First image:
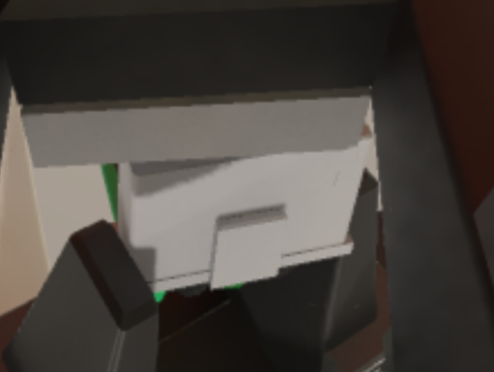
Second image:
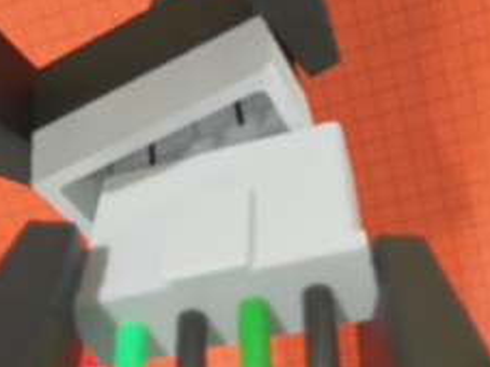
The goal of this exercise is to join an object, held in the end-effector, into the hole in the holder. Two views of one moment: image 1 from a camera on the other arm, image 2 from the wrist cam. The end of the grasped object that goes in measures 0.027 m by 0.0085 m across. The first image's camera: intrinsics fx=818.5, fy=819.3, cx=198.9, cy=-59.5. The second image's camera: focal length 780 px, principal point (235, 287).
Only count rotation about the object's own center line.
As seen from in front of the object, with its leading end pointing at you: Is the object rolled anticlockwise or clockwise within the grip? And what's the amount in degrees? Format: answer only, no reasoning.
19° clockwise

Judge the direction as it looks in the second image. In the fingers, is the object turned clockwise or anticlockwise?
Anticlockwise
